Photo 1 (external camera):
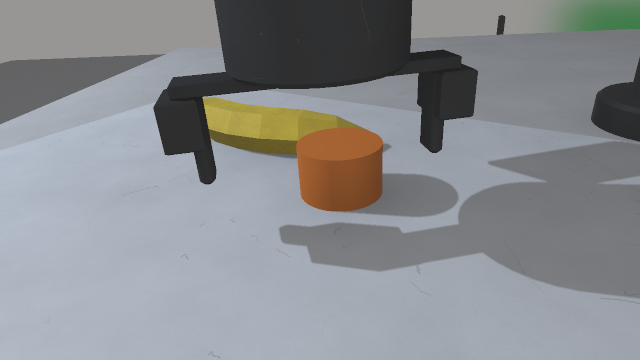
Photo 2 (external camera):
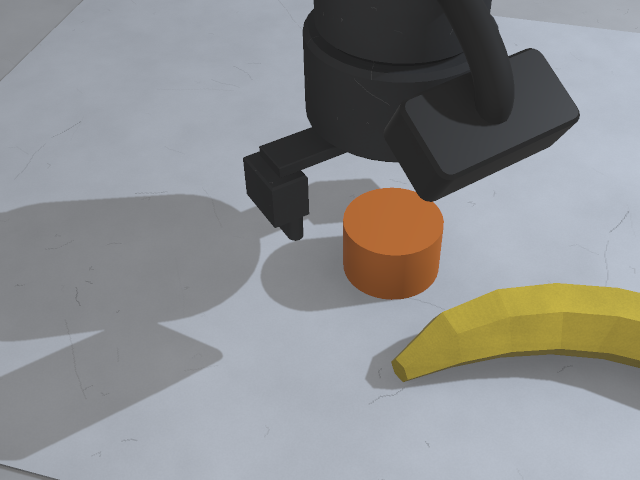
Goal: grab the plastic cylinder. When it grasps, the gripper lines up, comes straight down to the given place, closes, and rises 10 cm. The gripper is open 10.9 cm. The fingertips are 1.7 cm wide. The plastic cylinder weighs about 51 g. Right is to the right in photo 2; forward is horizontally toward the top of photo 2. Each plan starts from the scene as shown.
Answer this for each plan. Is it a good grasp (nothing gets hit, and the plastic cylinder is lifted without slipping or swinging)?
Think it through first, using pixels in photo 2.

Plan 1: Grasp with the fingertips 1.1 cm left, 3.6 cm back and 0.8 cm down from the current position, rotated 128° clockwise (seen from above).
Open fingertips: (361, 341) and (381, 181)
Their height above the table: 2.0 cm
Way in: clear.
The fingers overlap it by 1.0 cm from their tips.
Width at the pads: 4.6 cm
Once gripped, the pads press on it about 10° from head-on.
Weight: about 51 g
Center of mass: (392, 242), 0.9 cm horizontally from the middle of where it's gripped
The pads can hold that.
Answer: Yes.

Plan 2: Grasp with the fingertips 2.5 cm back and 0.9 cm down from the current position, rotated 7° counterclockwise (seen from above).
Open fingertips: (304, 288) and (473, 192)
Their height above the table: 2.0 cm
Way in: clear.
The fingers overlap it by 1.1 cm from their tips.
Width at the pads: 4.7 cm
Once gripped, the pads press on it head-on.
Weight: about 51 g
Center of mass: (392, 242), 0.1 cm horizontally from the middle of where it's gripped
The pads can hold that.
Answer: Yes.
